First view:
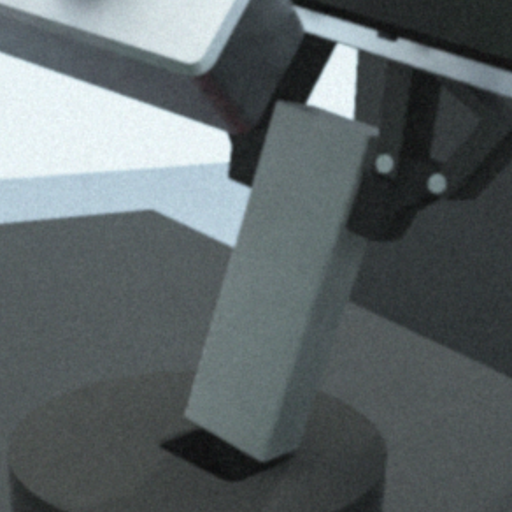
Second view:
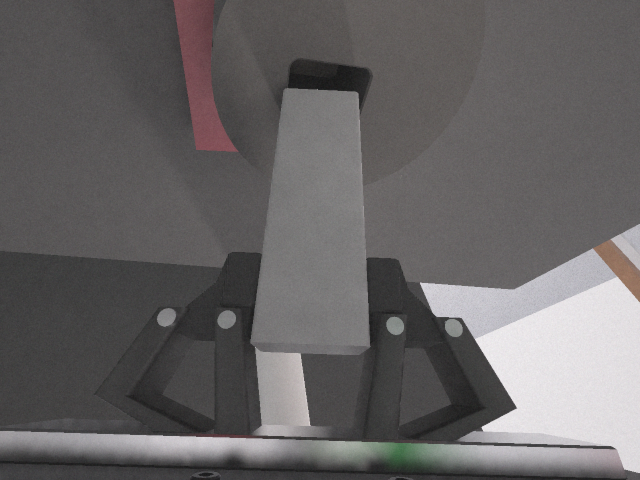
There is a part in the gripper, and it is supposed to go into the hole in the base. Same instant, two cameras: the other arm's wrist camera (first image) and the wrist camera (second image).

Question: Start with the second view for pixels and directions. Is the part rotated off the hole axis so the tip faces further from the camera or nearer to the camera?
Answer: Nearer
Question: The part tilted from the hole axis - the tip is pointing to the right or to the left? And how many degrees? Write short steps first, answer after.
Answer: Tip at (320, 112)
50 mm back along its center line: (316, 211)
If it were straight, that would be at (348, 197)
The difference has a component of 36.5 px to the left
At about 2.97 px/mm, that's 36.5 / 2.97 = 12.3 mm
Its tail end leans asin(12.3 / 50) = 14° that way, so its tip points to the right
=> Right, 14°
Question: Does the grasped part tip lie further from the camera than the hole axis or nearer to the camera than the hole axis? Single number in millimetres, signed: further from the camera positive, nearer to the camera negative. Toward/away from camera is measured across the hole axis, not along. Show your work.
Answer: The second view: tip at (320, 112), hole at (327, 95)
The first view: tip at (241, 431), hole at (223, 450)
Let g be the gap along the axis, d the offset away from the second view's camera, and s the offset to the right in the second view
s ≈ -5.1 mm
In the second view it looks 4.6 mm out along the axis: 0.51 g + 0.86 d + 0.03 s = 4.6
In the first view it looks 5.7 mm out along the axis: 0.9 g + 0.42 d + 0.11 s = 5.7
Solving: g = 6.1 mm, d = 1.9 mm
=> 1.9
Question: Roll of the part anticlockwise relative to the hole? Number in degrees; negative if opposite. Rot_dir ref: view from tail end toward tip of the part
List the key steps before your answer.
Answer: Across its tip, its midline runs from (284, 110) to (355, 113)
Matched to the hole, that would run from (285, 104) to (354, 119)
So it's rolled about 10° anticlockwise
=> 10
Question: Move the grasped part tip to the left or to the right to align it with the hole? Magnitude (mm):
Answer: Right, 5.1 mm
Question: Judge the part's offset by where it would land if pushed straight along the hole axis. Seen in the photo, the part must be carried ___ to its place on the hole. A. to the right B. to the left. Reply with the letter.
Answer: A
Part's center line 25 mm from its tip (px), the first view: (265, 355)
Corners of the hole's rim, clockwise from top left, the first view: (154, 443), (214, 421), (293, 457), (232, 482)
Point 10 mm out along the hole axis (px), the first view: (223, 419)
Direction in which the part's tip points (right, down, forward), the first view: [-0.27, 0.91, 0.31]
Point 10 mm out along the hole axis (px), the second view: (332, 108)
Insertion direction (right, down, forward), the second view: [-0.19, -0.80, 0.56]
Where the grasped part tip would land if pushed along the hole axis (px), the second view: (317, 104)
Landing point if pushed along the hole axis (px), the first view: (241, 449)
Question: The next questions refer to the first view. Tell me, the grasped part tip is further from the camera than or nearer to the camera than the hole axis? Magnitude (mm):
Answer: Further, 0.6 mm
